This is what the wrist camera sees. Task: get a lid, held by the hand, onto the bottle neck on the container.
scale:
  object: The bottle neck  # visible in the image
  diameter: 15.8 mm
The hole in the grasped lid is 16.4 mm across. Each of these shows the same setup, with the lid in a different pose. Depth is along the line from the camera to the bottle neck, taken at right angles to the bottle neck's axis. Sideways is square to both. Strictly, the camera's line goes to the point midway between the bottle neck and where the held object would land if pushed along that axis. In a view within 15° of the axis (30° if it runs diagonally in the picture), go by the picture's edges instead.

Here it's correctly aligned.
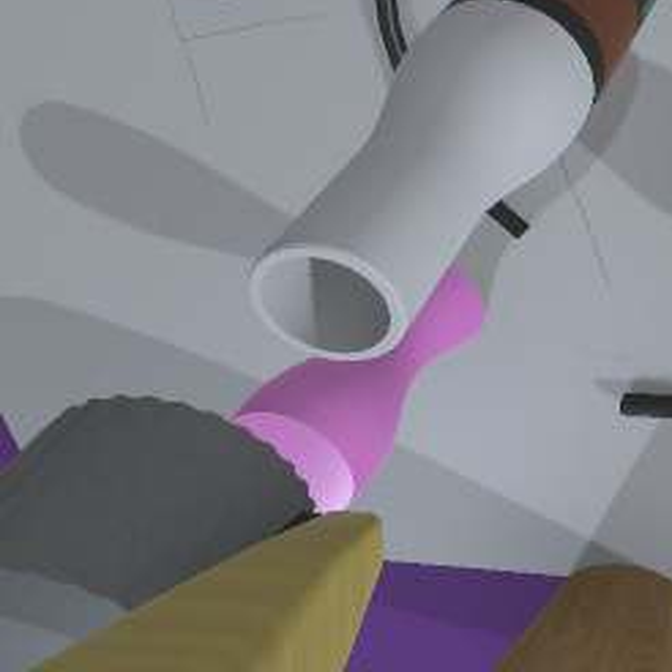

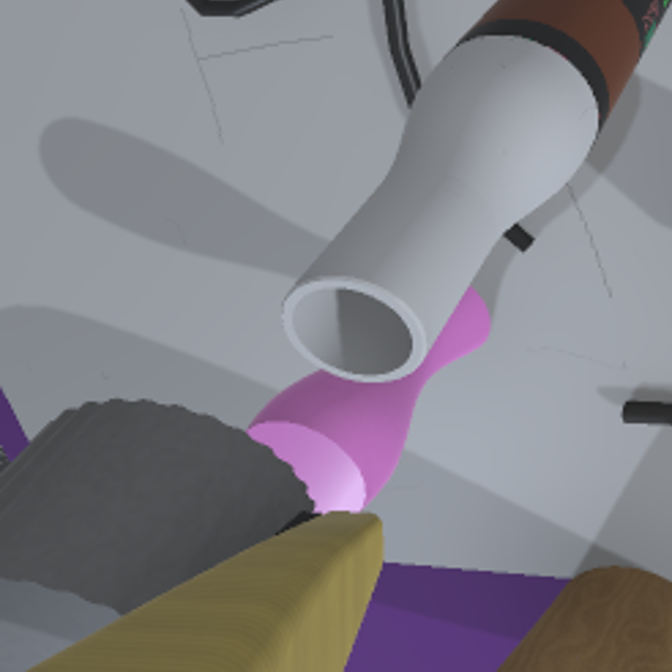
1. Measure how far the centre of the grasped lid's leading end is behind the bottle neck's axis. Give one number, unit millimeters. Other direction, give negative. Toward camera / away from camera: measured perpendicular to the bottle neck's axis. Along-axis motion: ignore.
-7.3

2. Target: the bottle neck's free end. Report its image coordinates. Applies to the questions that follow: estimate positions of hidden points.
(352, 332)

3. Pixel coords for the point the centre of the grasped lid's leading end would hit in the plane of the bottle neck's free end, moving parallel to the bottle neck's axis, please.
(348, 276)

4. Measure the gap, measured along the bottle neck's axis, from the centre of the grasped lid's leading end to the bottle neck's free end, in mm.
24.3
